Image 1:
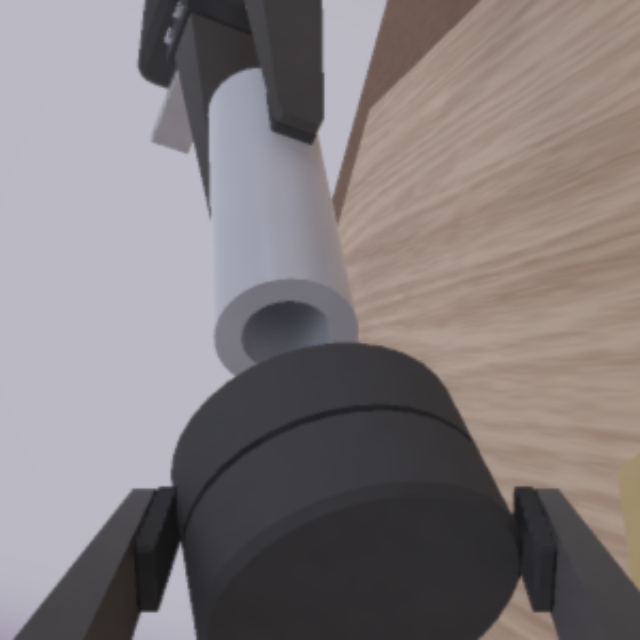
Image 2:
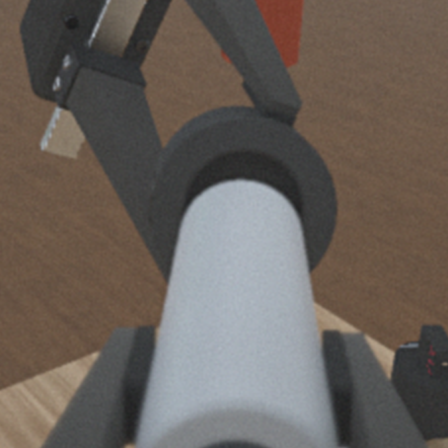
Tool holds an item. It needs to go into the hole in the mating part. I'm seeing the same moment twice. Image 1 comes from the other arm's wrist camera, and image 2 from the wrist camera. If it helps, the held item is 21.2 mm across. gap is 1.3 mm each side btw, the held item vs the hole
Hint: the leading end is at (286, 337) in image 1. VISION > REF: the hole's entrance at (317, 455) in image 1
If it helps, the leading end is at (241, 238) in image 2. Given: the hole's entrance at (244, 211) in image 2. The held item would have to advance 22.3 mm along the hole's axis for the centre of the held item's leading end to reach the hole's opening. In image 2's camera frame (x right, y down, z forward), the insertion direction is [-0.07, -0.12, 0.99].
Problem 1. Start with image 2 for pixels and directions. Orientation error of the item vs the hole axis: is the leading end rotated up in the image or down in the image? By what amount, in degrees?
Up, 6.7°

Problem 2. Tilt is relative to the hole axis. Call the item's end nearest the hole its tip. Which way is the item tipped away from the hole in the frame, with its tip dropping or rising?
rising

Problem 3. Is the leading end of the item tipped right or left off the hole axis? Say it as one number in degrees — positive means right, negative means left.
4.2

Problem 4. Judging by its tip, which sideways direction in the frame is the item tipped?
Right
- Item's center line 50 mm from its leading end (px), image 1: (266, 165)
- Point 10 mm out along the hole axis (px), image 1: (300, 403)
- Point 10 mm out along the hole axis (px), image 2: (247, 222)
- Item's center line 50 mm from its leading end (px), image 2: (237, 389)
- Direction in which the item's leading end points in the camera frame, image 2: [0.01, -0.23, 0.97]
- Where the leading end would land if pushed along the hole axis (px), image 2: (233, 211)
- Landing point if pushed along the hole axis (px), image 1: (323, 443)

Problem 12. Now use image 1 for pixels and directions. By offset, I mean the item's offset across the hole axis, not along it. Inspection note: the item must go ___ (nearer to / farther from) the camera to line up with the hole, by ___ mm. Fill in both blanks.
Farther from, 1.7 mm

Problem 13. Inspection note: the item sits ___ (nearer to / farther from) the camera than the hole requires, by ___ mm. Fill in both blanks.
Nearer to, 1.7 mm
